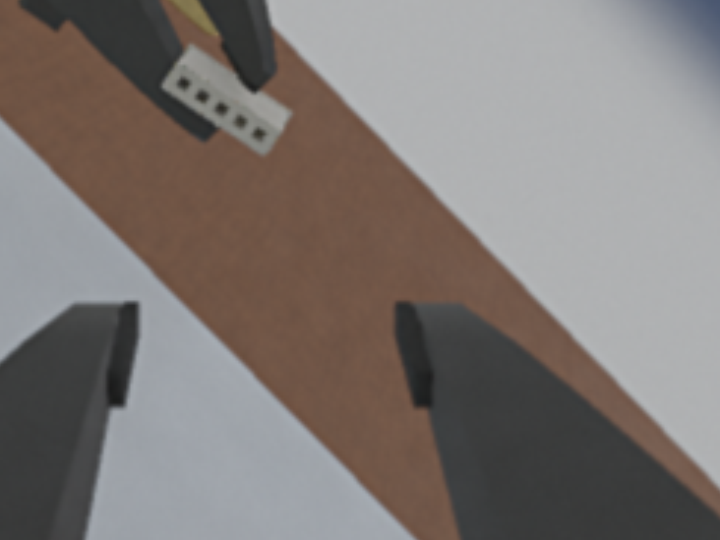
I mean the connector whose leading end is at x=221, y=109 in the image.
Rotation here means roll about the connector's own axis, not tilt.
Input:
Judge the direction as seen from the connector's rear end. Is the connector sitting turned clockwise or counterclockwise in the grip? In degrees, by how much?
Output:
Clockwise, 11°
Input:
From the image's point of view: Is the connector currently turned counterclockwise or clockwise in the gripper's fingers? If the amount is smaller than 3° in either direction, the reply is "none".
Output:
Counterclockwise
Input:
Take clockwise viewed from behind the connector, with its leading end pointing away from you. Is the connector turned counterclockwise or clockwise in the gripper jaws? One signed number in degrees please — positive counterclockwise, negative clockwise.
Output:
-11
